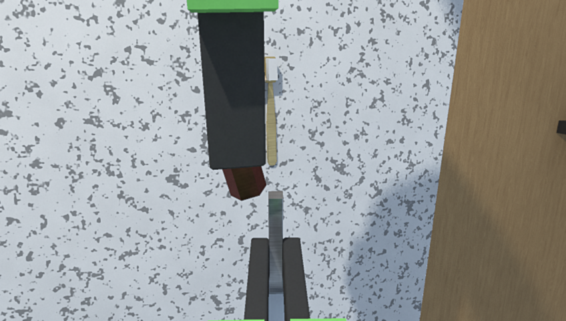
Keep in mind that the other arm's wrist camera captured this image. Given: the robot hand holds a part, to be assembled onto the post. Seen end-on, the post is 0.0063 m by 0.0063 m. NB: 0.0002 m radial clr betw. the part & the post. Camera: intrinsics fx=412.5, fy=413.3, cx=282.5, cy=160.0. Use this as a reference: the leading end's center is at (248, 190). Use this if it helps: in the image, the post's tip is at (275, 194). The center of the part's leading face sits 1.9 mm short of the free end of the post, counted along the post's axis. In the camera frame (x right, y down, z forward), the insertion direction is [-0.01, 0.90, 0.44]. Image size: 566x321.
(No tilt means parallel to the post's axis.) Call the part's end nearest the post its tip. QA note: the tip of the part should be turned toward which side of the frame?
Left

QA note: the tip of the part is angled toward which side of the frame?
Right

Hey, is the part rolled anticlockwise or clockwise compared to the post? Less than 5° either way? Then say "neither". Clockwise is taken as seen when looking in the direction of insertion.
Anticlockwise

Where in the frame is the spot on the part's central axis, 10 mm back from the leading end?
(242, 170)

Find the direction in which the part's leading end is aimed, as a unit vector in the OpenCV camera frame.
[0.22, 0.87, 0.43]

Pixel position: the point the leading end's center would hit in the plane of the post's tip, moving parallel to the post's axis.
(249, 194)
